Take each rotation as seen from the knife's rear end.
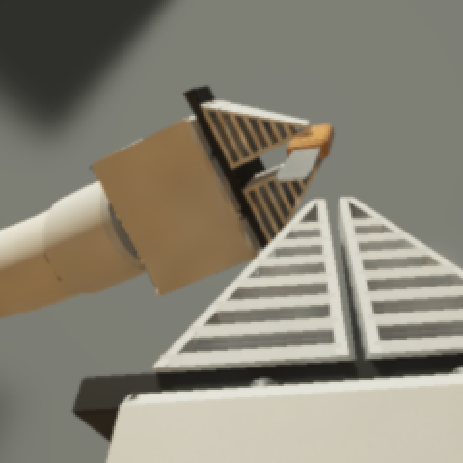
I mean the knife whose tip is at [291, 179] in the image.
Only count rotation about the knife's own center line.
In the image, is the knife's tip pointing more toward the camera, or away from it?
Toward
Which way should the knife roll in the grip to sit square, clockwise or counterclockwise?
Clockwise
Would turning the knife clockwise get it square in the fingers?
Yes
